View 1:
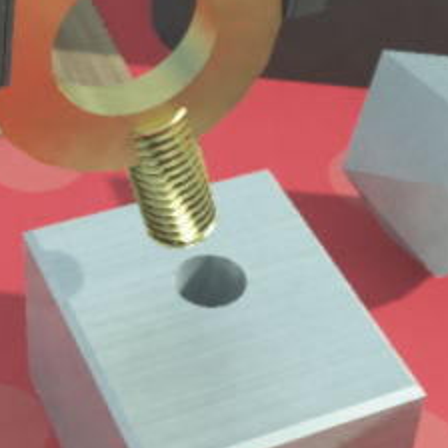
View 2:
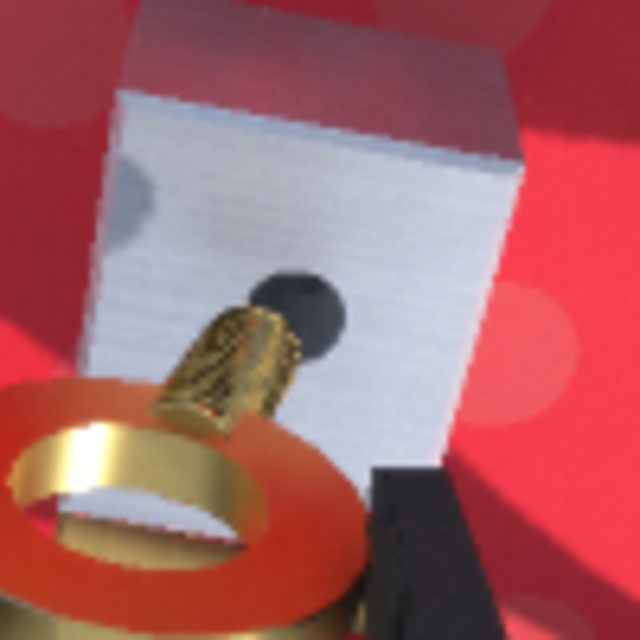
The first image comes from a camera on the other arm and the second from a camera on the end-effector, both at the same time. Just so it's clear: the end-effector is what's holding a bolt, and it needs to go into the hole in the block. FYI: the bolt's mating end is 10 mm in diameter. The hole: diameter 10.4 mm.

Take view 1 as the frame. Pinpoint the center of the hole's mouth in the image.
x=210, y=280

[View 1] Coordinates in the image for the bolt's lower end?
x=181, y=223

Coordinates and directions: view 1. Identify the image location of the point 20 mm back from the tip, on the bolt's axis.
x=151, y=116

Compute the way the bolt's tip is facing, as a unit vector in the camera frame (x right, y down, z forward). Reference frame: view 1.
[0.16, 0.68, 0.72]

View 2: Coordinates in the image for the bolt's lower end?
x=251, y=351

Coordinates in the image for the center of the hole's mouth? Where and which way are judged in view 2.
x=294, y=318

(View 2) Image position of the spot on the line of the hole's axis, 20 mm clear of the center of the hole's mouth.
x=290, y=418

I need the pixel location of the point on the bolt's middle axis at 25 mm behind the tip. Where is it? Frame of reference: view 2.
x=171, y=472

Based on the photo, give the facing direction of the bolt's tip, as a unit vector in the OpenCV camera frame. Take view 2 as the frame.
[0.29, -0.51, 0.81]

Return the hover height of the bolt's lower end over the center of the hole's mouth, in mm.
11.2

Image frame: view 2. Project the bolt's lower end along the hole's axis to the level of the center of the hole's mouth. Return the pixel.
x=255, y=298

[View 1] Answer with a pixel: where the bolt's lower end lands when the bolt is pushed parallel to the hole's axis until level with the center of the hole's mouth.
x=178, y=281

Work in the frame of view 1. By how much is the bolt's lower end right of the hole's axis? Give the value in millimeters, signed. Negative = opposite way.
-4.4

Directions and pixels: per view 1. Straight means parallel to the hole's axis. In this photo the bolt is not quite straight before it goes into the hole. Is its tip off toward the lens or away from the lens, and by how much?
Away from the lens, 5°

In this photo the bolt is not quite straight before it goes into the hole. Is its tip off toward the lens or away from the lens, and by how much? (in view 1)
Away from the lens, 5°

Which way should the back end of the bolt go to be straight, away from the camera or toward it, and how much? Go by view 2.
Away from the camera, 3 degrees.

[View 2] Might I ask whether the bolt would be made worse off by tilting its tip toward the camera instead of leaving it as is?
No
